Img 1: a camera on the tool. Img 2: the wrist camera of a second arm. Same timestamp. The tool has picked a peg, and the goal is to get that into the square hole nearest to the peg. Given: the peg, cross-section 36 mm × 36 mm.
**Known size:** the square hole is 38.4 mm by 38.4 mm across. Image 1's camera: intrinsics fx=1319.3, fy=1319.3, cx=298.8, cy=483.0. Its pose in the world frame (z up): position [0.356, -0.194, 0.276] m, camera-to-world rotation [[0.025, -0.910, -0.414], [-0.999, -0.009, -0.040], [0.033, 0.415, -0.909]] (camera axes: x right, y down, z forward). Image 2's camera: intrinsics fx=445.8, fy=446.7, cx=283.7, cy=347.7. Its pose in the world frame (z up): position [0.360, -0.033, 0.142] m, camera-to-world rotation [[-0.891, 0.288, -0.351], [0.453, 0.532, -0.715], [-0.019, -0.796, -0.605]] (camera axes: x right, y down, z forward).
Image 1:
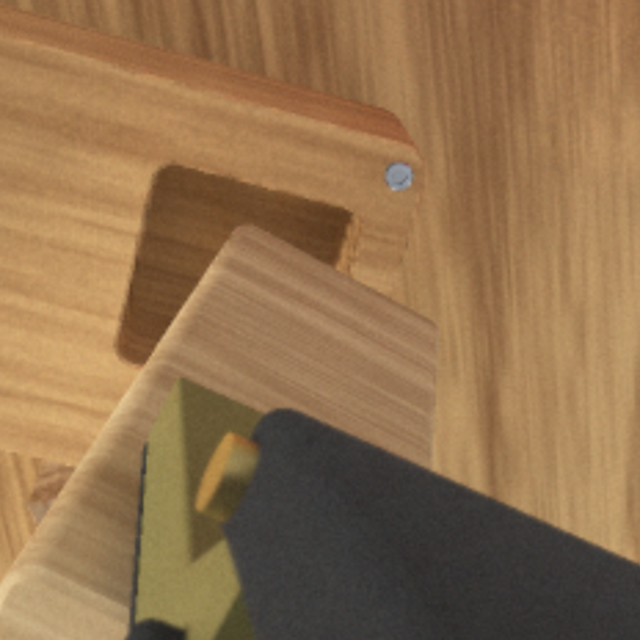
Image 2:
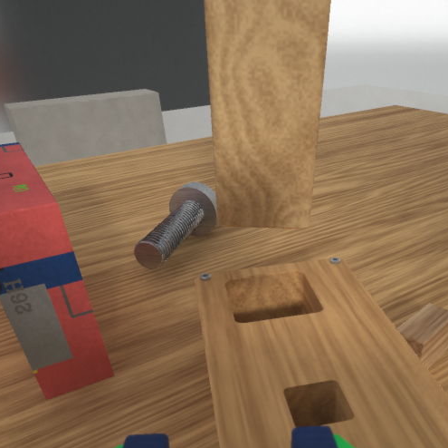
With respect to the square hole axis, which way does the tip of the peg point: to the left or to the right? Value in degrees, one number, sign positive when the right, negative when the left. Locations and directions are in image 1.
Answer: 8
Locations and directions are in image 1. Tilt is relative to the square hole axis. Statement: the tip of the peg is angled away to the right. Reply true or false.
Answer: true
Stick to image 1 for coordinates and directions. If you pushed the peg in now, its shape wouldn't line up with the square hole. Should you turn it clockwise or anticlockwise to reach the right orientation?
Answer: Turn it anticlockwise.
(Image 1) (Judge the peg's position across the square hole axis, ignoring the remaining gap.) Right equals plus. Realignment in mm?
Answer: -9 mm
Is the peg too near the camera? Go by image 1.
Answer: No
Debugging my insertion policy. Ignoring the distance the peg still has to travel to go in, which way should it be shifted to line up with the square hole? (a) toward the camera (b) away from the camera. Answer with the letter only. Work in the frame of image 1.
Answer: a
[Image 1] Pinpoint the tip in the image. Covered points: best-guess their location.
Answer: (291, 368)
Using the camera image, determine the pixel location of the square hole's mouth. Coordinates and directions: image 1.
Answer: (237, 289)
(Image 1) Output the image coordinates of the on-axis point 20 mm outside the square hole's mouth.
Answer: (236, 322)
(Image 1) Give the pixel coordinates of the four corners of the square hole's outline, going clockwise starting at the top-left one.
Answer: (157, 160), (366, 215), (310, 407), (112, 360)
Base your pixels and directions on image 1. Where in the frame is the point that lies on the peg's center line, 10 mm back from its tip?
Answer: (283, 389)
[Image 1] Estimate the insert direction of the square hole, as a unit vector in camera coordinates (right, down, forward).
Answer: [-0.03, -0.41, 0.91]
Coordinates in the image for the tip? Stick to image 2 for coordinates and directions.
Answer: (264, 206)
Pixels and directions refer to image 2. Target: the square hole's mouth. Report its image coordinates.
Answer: (271, 294)
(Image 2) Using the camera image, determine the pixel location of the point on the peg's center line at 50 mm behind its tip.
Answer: (266, 68)
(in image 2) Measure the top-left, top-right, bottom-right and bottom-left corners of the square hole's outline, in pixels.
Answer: (224, 279), (302, 269), (325, 310), (235, 323)
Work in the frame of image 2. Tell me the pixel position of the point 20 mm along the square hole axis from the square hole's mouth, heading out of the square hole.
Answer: (270, 252)
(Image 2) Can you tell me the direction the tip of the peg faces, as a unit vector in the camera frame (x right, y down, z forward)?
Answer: [-0.05, 0.71, 0.70]
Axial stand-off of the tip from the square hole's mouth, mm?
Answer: 37 mm
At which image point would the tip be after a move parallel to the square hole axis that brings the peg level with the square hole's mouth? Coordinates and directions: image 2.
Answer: (267, 284)
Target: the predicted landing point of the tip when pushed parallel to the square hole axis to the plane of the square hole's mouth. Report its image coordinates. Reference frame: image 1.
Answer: (286, 301)
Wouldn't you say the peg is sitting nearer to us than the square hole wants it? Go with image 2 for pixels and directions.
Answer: No
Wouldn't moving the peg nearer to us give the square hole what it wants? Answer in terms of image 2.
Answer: Yes
